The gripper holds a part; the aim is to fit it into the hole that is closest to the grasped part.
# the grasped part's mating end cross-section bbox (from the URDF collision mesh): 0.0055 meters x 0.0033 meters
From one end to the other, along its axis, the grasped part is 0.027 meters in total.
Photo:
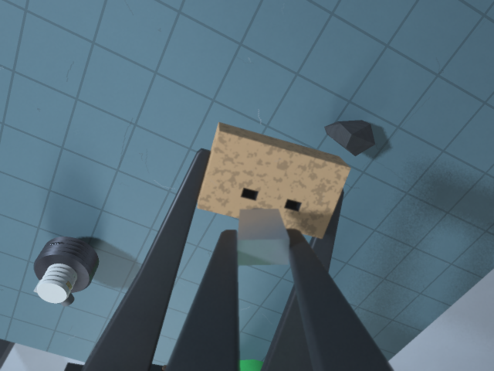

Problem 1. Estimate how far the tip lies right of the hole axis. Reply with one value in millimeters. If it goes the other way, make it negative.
1.6

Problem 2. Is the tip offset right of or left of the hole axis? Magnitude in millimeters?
1.6 mm right

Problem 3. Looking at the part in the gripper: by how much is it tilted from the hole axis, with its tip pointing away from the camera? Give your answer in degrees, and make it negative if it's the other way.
-3

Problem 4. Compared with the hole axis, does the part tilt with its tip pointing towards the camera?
Yes

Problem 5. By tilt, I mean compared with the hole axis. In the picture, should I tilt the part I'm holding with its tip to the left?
Yes

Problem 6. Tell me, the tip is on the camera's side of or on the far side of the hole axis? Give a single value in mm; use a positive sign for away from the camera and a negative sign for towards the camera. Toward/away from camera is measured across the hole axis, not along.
2.6

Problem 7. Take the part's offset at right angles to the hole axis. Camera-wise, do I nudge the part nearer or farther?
nearer

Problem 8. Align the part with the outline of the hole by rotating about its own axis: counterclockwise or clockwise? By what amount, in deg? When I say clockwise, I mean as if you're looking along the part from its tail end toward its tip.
17° clockwise

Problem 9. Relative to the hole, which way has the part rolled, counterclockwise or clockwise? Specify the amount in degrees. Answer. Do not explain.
17° counterclockwise
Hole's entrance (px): (249, 194)
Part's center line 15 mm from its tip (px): (260, 231)
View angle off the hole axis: 22°
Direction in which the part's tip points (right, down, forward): [-0.04, -0.41, 0.91]
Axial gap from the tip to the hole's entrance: 10.3 mm
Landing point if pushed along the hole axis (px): (255, 199)
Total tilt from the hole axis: 4°
